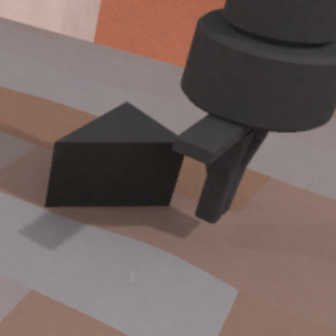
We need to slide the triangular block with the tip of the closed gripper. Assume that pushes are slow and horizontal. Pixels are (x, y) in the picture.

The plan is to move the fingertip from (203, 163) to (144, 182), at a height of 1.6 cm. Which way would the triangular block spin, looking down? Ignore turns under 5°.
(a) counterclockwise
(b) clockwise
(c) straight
b

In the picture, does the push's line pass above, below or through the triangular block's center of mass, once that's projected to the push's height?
Below it

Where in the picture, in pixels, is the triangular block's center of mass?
(116, 160)
